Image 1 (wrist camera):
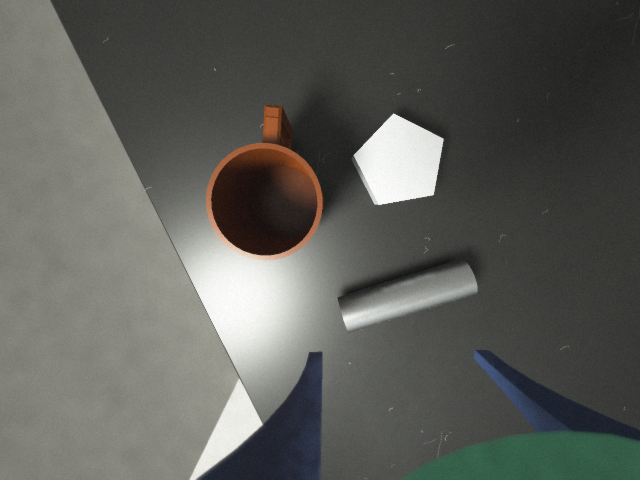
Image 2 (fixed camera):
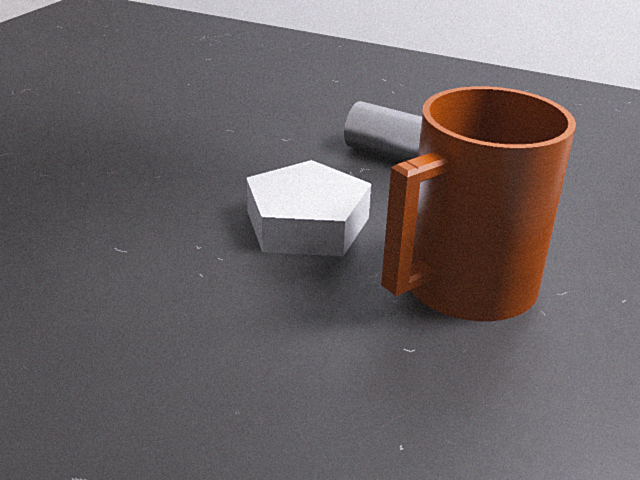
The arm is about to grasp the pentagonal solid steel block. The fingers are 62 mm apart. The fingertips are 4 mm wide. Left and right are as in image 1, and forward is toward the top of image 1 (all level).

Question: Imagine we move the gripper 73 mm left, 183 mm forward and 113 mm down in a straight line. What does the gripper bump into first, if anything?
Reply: Nothing
